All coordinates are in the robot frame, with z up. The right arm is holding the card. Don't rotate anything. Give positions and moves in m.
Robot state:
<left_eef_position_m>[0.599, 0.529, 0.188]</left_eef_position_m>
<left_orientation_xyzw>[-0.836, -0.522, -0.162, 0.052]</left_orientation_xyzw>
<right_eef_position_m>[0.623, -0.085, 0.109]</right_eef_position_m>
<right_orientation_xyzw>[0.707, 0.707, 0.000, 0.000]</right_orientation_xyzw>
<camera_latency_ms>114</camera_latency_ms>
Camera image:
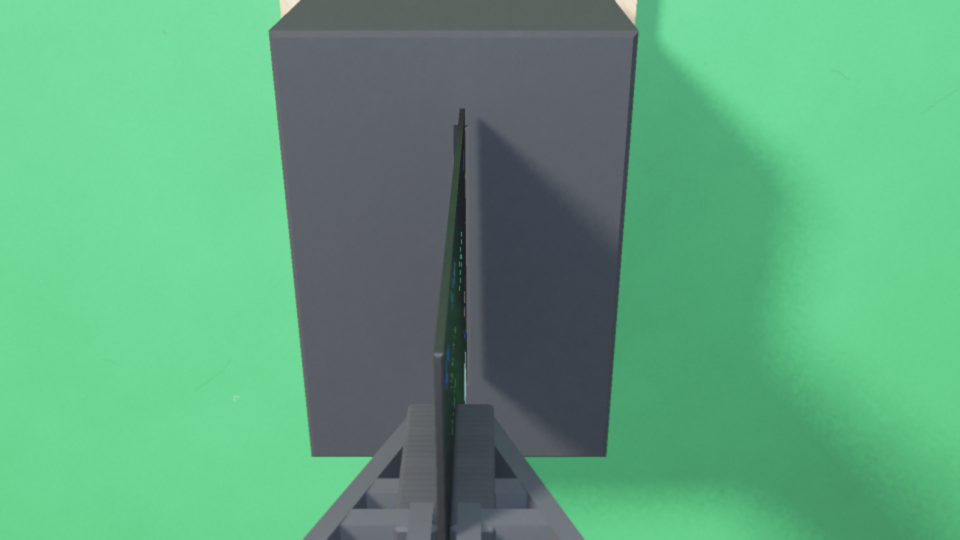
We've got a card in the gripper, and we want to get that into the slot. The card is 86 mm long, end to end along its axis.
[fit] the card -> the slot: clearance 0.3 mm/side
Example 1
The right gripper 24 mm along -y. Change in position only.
[0.000, -0.024, 0.000]
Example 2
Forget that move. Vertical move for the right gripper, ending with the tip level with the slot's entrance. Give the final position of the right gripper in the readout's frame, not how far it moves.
[0.623, -0.085, 0.106]
